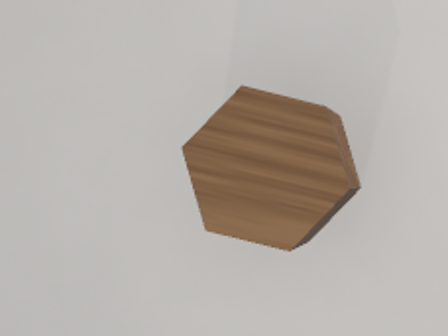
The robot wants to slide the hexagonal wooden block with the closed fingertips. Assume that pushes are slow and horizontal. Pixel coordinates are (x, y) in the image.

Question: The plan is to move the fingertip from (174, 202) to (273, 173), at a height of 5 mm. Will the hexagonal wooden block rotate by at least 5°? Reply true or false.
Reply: false

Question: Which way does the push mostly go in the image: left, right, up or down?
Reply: right
